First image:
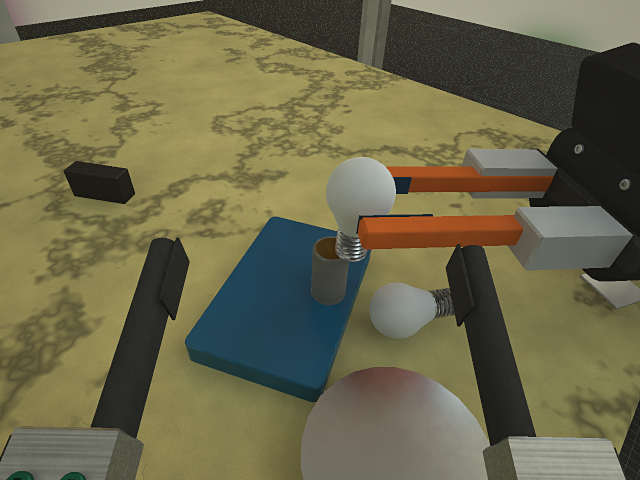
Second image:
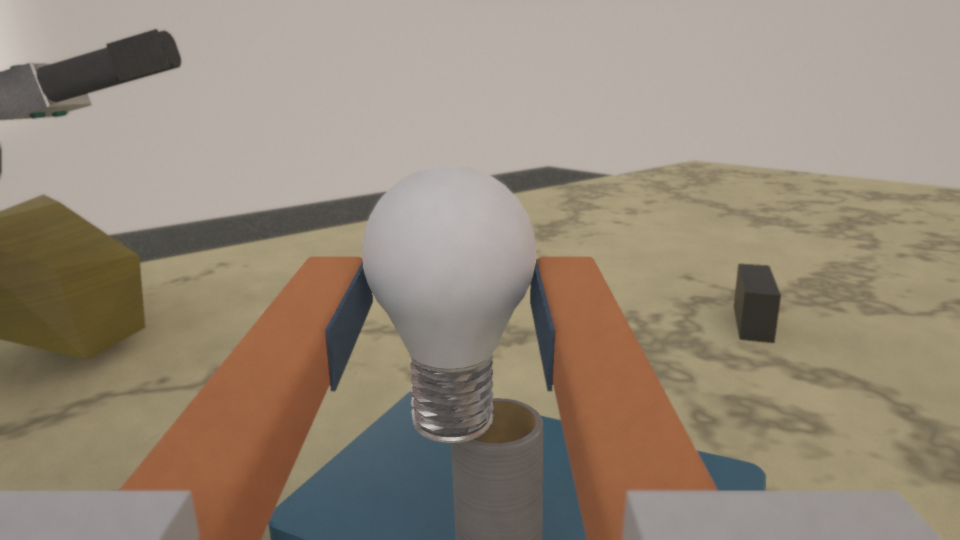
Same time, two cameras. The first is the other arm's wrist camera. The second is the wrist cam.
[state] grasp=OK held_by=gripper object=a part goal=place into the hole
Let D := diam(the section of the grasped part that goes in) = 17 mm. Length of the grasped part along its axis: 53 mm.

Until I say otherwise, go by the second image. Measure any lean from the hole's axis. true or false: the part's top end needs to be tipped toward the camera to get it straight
false

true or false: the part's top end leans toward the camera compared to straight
true

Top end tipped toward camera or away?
toward

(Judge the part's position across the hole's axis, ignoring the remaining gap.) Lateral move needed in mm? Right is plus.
9.4 mm

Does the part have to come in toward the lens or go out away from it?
out
